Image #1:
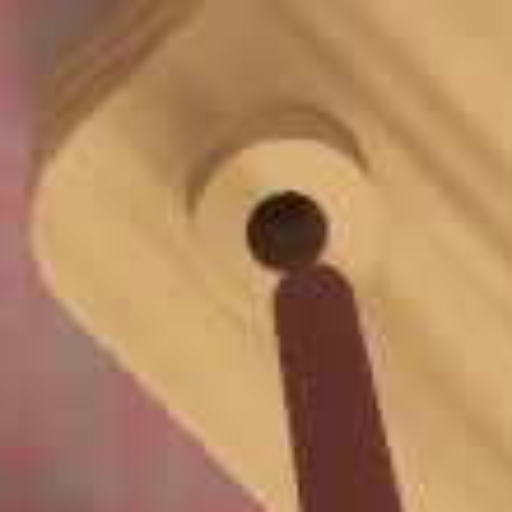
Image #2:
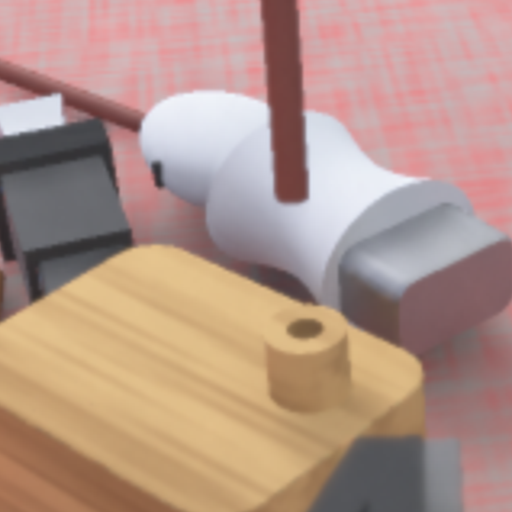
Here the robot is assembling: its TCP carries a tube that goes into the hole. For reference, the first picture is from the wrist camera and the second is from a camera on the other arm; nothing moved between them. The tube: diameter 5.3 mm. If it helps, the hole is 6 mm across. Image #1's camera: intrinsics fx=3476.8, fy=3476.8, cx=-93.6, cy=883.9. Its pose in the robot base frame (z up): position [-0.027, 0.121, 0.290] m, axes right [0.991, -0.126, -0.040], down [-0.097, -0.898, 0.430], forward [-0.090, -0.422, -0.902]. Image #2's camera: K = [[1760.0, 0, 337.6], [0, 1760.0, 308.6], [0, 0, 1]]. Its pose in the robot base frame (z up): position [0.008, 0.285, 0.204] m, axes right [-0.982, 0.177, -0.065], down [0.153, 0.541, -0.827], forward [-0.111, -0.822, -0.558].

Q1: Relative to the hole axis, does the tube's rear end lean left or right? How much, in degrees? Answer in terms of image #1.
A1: left, 1°
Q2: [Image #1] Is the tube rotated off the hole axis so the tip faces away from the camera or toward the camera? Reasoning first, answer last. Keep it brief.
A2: If it were straight, the tube would be seen about 16° from end-on
It's seen about 14° from end-on
Its rear end leans 16 - 14 = 2° toward the camera, so its tip points away from the camera
Answer: away
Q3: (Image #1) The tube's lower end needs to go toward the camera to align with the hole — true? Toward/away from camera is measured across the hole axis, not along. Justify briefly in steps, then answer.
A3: Image #1: tip at x=313, y=303, hole at x=287, y=232
Image #2: tip at x=292, y=195, hole at x=305, y=328
Let g be the gap along the axis, d the offset away from image #1's camera, and s the offset to the right in image #1
s ≈ 0.6 mm
In image #1 it looks 4.8 mm out along the axis: 0.26 g + 0.96 d = 4.8
In image #2 it looks 20.1 mm out along the axis: 0.82 g + 0.55 d - 0.14 s = 20.1
Solving: g = 26.0 mm, d = -2.0 mm
Answer: no
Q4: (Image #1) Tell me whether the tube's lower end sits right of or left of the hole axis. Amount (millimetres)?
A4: right, 0.6 mm
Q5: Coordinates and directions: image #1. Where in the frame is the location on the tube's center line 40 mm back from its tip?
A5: x=346, y=485
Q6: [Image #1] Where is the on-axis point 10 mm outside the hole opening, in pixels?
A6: x=295, y=270
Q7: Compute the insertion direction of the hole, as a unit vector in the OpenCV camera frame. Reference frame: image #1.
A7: [0.04, -0.43, 0.90]
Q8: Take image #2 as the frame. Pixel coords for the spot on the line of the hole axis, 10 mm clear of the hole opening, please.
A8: x=300, y=276
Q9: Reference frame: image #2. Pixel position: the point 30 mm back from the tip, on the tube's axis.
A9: x=280, y=14
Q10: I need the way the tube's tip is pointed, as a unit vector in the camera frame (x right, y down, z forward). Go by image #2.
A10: [0.04, 0.81, 0.58]
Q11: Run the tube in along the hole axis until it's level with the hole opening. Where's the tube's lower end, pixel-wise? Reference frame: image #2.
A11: x=305, y=336
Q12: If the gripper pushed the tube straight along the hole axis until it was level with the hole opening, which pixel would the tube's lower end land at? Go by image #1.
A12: x=289, y=201
